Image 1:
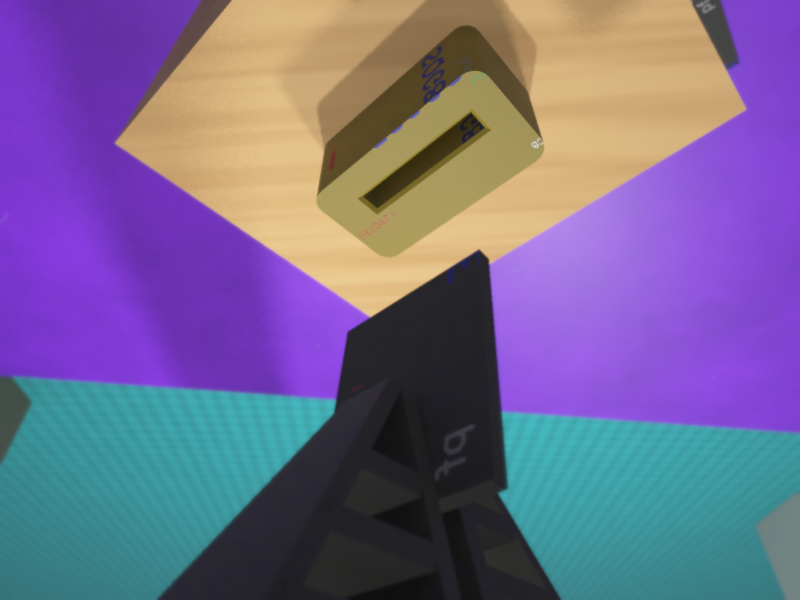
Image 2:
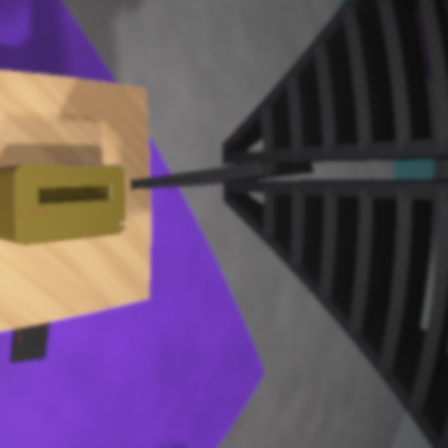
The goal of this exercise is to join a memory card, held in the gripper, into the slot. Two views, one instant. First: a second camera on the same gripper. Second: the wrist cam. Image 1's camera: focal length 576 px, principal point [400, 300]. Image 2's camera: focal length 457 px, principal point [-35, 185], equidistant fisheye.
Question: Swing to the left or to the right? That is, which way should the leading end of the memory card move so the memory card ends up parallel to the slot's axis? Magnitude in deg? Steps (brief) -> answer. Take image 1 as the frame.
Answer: Leading end at [413, 296]
10 mm back along its center line: [410, 351]
If it were straight, that would be at [414, 355]
The difference has a component of 4.4 px to the left
At about 8.0 px/mm, that's 4.4 / 8.0 = 0.6 mm
Its rear end leans asin(0.6 / 10) = 3° that way, so its leading end points to the right
Answer: Left, 3°

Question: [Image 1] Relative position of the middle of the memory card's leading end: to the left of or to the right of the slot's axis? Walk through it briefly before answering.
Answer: Leading end at [413, 296], slot at [420, 165]
Gap along the axis ≈ 34.3 mm
Pushed straight in, it lands at [410, 154]
Its miss has a component of 10.1 px to the left
Scale that way ≈ 5.6 px/mm
Offset = 10.1 / 5.6 = 1.8 mm
Answer: Left

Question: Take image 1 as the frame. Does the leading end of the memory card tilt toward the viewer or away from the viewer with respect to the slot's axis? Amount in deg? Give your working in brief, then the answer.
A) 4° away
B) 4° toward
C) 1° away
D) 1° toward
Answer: If it were straight, the memory card would be seen about 47° from end-on
It's seen about 43° from end-on
Its rear end leans 47 - 43 = 4° toward the viewer, so its leading end points away from the viewer
Answer: A

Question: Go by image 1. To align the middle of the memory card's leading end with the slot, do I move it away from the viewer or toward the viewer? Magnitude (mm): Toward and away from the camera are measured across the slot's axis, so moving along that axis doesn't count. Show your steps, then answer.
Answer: Image 1: leading end at [413, 296], slot at [420, 165]
Image 2: leading end at [166, 183], slot at [77, 193]
Let g be the gap along the axis, d the offset away from image 1's camera, and s the offset to the right in image 1
s ≈ -1.8 mm
In image 1 it looks 17.4 mm out along the axis: 0.57 g + 0.82 d + 0.01 s = 17.4
In image 2 it looks 20.7 mm out along the axis: 0.61 g - 0.47 d + 0.64 s = 20.7
Solving: g = 34.0 mm, d = -2.4 mm
Answer: Away, 2.4 mm
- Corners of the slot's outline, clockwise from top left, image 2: [39, 188], [110, 185], [111, 198], [39, 202]
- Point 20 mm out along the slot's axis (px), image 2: [124, 195]
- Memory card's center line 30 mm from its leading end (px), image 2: [280, 169]
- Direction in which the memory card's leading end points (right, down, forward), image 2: [-0.39, 0.08, 0.92]
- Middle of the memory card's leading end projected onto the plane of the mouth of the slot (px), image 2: [77, 183]
